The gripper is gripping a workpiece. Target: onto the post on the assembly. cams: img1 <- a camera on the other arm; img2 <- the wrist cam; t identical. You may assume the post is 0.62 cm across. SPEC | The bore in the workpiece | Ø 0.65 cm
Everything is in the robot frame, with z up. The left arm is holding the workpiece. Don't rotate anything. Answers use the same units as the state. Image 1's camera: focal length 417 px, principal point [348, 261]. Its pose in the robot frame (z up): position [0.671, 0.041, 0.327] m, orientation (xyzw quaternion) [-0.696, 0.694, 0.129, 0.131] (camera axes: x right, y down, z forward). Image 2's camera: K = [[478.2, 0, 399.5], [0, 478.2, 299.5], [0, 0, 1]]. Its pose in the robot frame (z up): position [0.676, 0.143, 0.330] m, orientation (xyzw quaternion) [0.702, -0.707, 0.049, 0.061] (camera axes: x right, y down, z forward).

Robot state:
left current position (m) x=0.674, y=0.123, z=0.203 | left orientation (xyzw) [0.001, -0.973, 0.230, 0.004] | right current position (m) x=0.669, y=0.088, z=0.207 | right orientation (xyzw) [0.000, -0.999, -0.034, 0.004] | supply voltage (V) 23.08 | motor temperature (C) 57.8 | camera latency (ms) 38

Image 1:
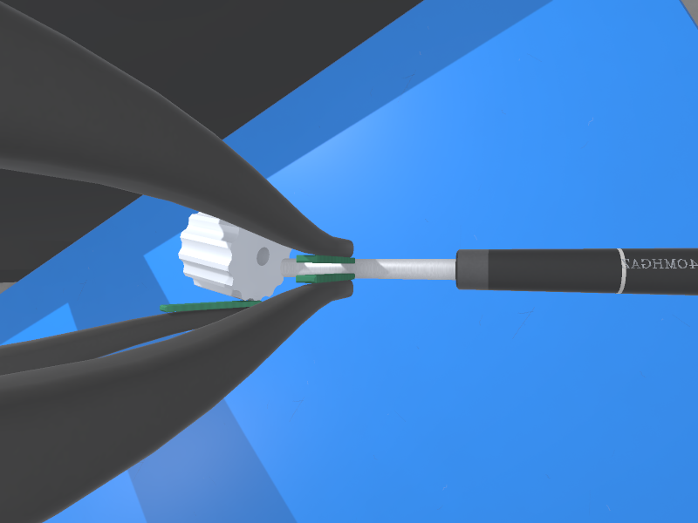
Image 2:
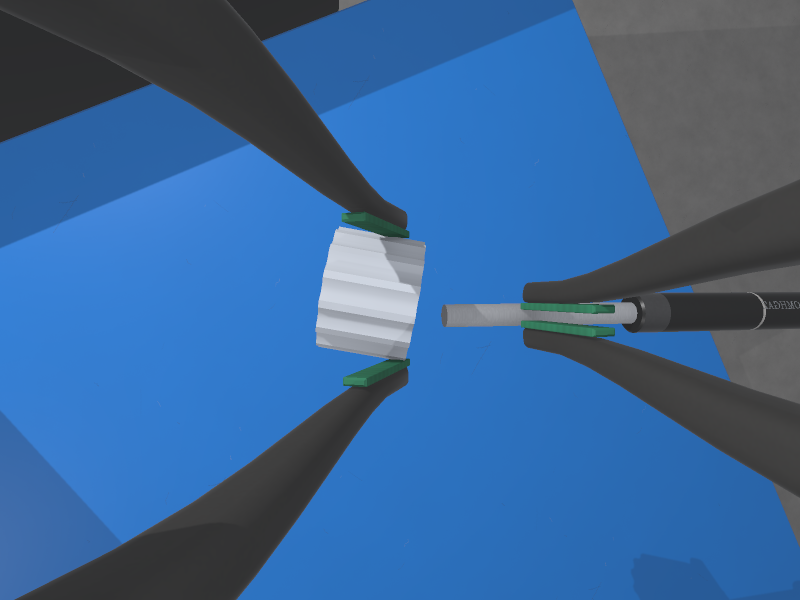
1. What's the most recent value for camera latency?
38 ms
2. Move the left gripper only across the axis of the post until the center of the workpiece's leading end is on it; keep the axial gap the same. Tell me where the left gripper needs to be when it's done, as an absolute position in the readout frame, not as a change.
x=0.670, y=0.123, z=0.203
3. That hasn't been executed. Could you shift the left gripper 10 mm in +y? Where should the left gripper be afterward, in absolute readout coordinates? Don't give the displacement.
x=0.674, y=0.133, z=0.203
